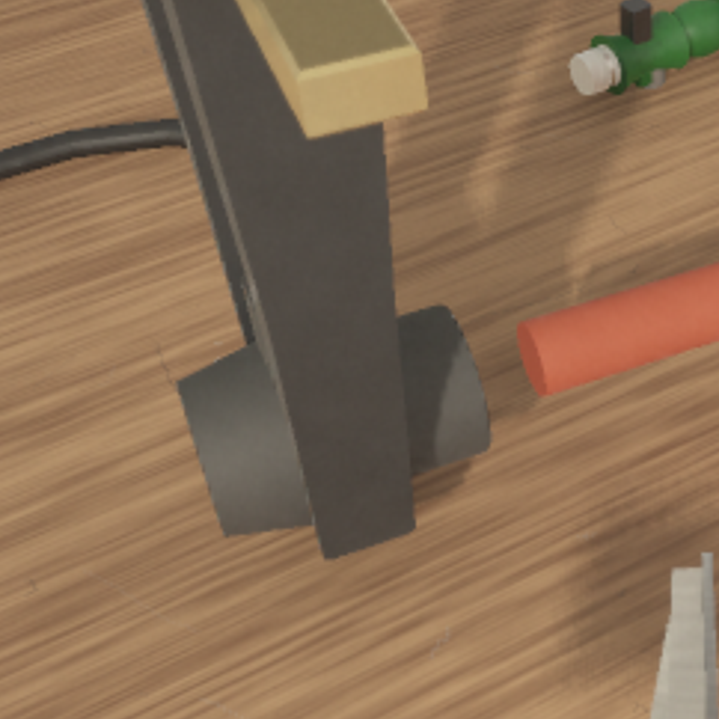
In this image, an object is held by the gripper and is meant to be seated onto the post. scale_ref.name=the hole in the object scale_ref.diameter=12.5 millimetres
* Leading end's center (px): (464, 377)
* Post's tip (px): (531, 359)
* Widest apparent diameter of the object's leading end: 154 px
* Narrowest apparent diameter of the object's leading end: 29 px
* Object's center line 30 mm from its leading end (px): (257, 441)
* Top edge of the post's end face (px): (519, 322)
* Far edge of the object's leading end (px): (451, 381)
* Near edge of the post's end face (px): (540, 357)
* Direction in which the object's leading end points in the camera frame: [0.90, -0.28, 0.34]
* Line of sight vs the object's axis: 79°
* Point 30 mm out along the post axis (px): (330, 422)
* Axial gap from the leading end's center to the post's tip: 10.2 mm
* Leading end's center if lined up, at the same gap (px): (465, 380)
